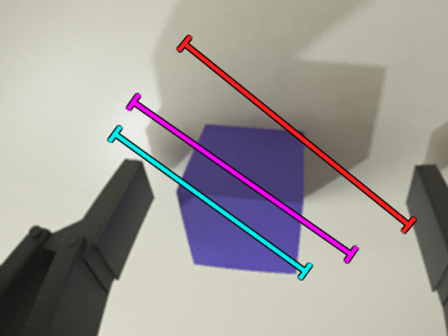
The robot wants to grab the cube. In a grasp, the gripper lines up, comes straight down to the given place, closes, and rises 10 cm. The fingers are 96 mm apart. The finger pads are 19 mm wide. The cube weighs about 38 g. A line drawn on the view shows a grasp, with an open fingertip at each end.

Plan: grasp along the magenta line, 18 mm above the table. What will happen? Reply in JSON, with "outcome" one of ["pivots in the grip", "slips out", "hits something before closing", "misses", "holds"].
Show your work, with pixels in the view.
Open fingertips: [133, 102] and [351, 254]
Way in: clear.
The fingers overlap it by 17 mm from their tips.
Width at the pads: 48 mm
Once gripped, the pads press on it head-on.
Weight: about 38 g
Center of mass: [248, 199], 4 mm horizontally from the middle of where it's gripped
The pads can hold that.
Answer: {"outcome": "holds"}
